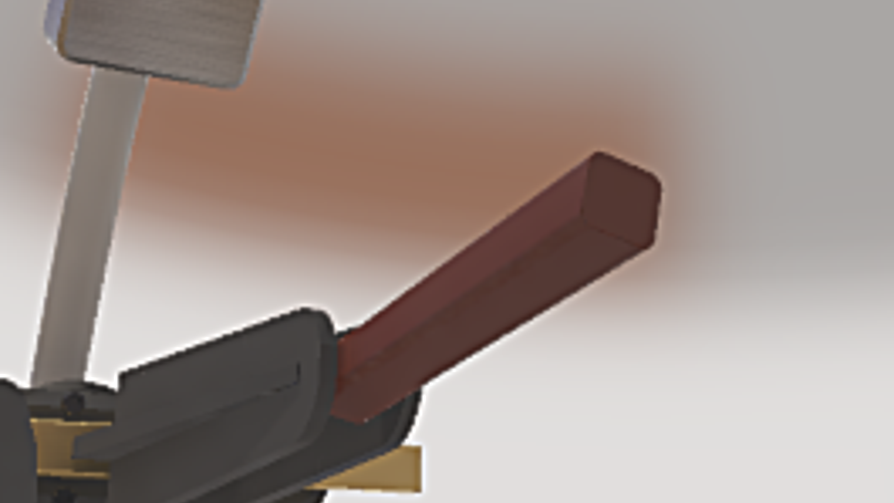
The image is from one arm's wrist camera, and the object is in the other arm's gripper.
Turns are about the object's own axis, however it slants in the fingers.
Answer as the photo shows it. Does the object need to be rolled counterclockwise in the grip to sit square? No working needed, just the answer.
yes

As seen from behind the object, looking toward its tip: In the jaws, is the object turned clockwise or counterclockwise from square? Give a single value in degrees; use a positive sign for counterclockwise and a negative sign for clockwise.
+14

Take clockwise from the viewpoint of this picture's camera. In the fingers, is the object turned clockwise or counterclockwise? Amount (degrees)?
14° clockwise

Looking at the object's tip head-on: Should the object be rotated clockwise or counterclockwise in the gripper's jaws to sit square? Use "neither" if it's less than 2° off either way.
counterclockwise

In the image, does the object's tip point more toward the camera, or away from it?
toward
